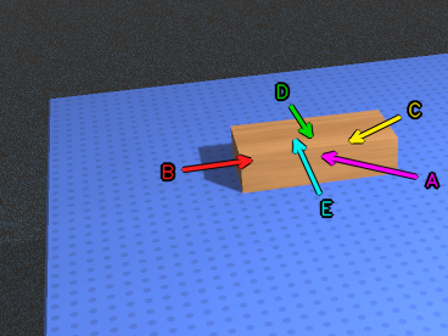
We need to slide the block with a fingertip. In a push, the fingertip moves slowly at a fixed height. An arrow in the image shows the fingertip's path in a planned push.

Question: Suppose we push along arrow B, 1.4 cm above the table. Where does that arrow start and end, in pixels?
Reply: From (183, 169) to (249, 160)

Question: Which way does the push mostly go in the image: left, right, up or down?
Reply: right

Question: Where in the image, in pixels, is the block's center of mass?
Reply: (313, 149)

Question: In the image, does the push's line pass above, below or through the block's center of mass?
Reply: Through it

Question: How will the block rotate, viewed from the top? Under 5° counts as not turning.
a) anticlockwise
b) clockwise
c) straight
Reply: c
